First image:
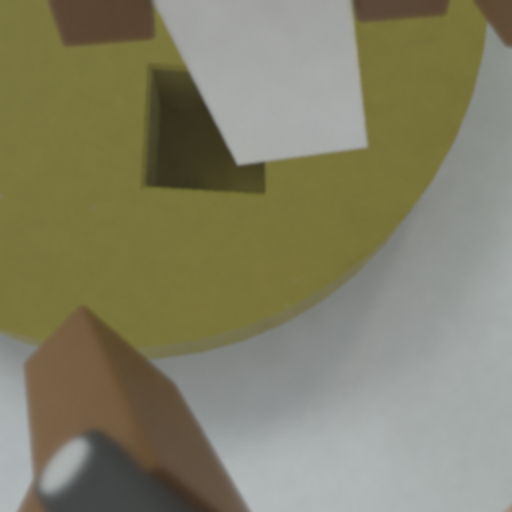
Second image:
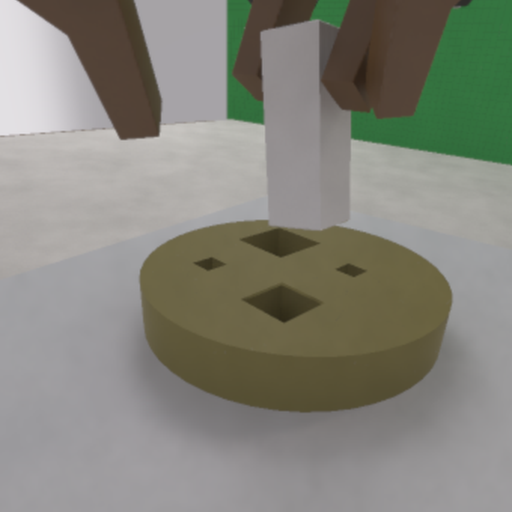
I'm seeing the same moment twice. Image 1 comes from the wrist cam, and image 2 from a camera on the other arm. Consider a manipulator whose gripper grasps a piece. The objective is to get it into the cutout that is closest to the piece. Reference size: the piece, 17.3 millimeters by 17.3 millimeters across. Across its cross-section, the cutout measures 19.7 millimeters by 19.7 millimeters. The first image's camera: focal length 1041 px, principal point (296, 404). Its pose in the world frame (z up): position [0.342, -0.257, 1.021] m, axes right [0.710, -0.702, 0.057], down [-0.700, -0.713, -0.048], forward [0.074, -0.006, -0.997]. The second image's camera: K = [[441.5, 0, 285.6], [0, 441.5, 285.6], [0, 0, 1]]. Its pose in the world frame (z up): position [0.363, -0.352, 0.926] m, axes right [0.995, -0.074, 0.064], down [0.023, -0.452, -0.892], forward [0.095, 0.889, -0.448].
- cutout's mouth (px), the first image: (208, 130)
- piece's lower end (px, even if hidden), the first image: (296, 94)
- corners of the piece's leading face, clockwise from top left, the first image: (230, 45), (350, 27), (363, 145), (241, 162)
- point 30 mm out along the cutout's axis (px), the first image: (202, 61)
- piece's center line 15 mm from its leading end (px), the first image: (281, 45)
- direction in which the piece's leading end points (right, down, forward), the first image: [0.11, 0.10, 0.99]
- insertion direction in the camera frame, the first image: [-0.06, 0.05, 1.00]
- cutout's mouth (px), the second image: (282, 301)
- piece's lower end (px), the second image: (310, 223)
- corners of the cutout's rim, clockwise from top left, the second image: (243, 299), (282, 283), (322, 302), (284, 321)
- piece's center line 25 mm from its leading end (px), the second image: (308, 134)
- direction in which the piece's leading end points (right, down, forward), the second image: [0.03, 0.95, 0.31]
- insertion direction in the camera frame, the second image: [-0.06, 0.89, 0.45]
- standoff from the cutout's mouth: 33 mm
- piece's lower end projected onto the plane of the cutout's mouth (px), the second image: (301, 319)
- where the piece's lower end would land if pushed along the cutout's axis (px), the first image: (284, 163)
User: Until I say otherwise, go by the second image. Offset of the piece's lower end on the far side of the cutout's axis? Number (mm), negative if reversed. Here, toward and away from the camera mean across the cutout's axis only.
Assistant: -12
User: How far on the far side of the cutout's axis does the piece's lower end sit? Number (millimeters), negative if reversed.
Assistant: -12
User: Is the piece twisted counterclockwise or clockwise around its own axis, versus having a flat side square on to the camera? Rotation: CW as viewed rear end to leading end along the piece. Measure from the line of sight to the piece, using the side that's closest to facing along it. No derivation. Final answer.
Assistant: clockwise
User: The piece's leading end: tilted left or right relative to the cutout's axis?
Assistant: right
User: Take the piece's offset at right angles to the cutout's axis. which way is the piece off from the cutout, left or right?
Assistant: right
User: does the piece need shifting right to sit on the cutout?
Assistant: no
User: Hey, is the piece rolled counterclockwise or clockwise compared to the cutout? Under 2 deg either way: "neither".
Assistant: counterclockwise
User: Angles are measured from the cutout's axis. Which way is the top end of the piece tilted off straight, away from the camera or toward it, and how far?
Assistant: Away from the camera, 8.4 degrees
